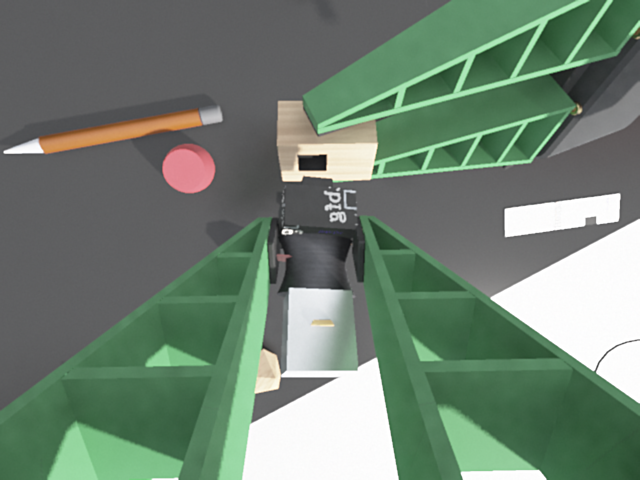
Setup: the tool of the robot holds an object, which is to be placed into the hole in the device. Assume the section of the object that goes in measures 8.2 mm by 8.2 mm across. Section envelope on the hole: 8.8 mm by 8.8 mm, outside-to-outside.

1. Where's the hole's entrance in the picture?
x=312, y=163
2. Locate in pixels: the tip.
x=314, y=184
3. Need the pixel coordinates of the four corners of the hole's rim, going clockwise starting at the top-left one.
x=297, y=154, x=327, y=154, x=327, y=171, x=298, y=171
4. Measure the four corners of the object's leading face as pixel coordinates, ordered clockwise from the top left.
x=303, y=175, x=331, y=178, x=325, y=192, x=298, y=190
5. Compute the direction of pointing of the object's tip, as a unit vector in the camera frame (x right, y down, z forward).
[-0.02, -0.92, 0.39]
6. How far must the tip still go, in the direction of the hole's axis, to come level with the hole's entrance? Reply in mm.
10.8 mm
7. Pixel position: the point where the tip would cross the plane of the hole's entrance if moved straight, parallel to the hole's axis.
x=314, y=151
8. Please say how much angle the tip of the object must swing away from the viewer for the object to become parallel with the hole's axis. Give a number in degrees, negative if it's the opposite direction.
1
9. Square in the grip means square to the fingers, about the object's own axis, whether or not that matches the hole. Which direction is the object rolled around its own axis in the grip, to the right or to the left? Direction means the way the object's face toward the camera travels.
Right
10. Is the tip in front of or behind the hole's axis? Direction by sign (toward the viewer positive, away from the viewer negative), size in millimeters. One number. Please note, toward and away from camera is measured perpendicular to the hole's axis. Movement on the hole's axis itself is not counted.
5.6
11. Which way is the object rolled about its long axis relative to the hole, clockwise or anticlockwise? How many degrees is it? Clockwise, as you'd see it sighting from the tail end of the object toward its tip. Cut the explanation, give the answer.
Clockwise, 12°
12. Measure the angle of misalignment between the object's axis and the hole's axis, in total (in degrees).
1°
